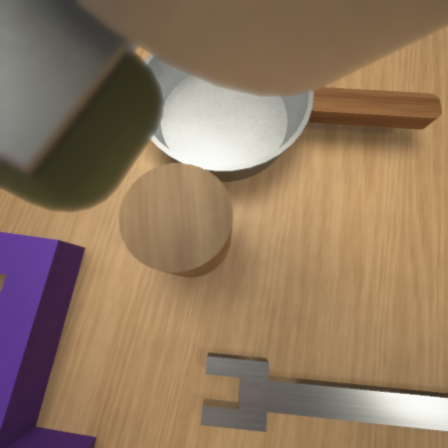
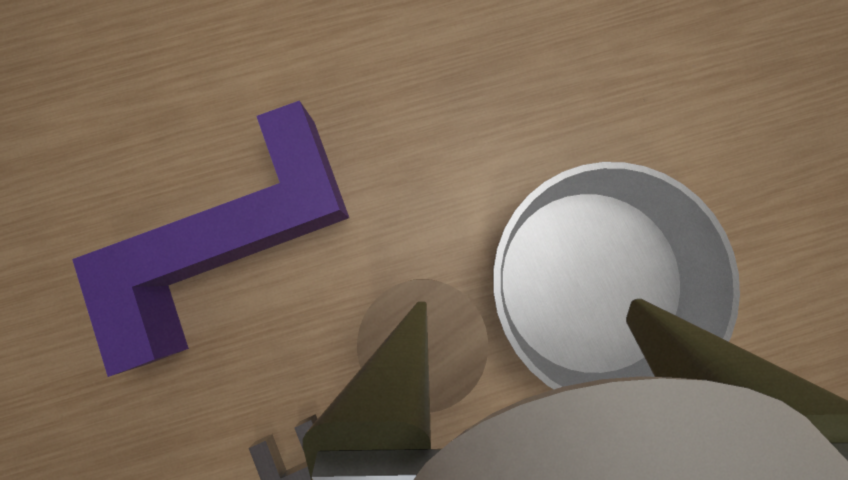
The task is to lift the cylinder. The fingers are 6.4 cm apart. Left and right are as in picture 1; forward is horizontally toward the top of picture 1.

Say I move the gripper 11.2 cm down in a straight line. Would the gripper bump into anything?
Yes
